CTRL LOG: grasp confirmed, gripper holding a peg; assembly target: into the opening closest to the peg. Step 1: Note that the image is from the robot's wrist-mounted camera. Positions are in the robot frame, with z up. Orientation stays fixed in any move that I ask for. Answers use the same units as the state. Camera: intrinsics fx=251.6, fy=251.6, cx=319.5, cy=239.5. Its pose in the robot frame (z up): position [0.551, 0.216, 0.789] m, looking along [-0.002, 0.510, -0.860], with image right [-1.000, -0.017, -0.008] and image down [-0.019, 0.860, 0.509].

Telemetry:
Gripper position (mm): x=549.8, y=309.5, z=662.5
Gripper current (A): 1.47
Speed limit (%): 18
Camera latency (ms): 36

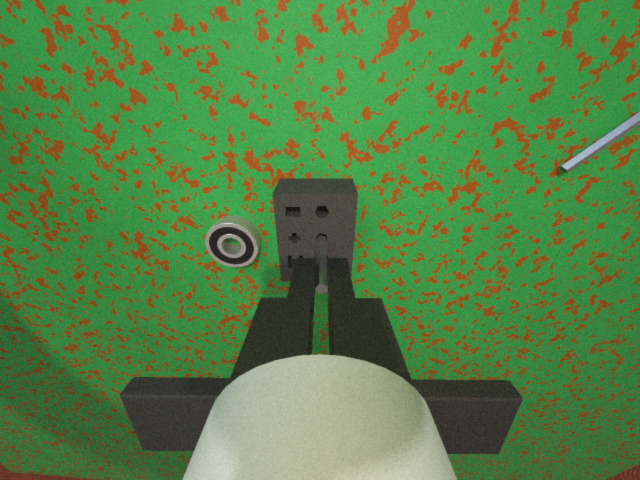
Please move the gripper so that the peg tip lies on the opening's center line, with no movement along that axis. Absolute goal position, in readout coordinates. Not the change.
x=549.8, y=309.5, z=662.5
